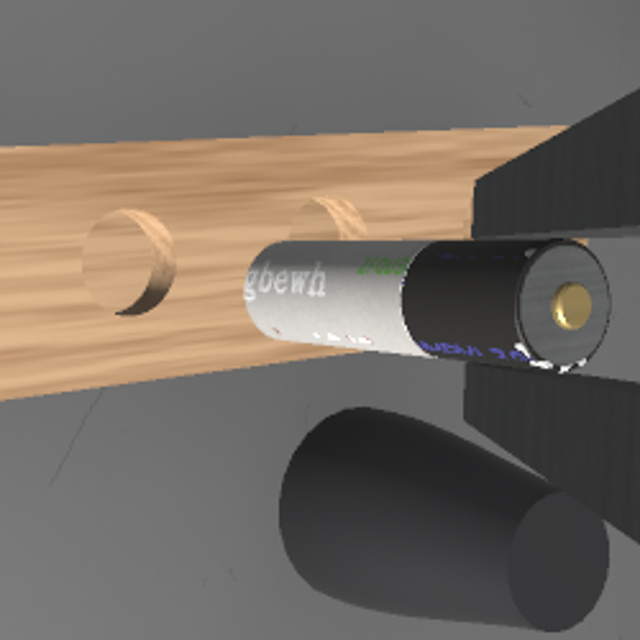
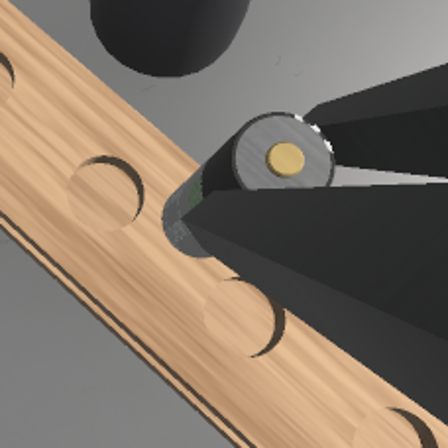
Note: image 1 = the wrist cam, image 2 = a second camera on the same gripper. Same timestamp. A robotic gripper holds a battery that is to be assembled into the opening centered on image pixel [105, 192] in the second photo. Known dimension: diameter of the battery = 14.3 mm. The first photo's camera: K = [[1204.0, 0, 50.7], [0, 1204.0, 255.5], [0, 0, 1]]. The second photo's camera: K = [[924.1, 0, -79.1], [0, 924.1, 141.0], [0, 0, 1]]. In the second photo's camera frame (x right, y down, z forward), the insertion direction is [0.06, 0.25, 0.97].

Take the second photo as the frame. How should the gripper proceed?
Move the battery 16 mm to the left and 8 mm toward the top of the picture. Then push it straight in.
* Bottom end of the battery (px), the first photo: (284, 290)
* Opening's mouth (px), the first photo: (328, 244)
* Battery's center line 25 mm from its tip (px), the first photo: (404, 296)
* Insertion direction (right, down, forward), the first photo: [-0.43, -0.01, 0.90]
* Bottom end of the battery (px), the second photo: (199, 221)
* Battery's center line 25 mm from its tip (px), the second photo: (234, 195)
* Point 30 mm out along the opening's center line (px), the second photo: (128, 158)
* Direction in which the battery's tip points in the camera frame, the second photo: [0.06, 0.25, 0.97]
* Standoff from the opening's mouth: 11 mm
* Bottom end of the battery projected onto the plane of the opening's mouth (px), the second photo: (186, 230)
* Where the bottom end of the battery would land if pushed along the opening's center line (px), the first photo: (241, 288)
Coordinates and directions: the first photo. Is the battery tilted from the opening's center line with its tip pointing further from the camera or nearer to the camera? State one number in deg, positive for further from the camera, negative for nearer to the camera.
0.0
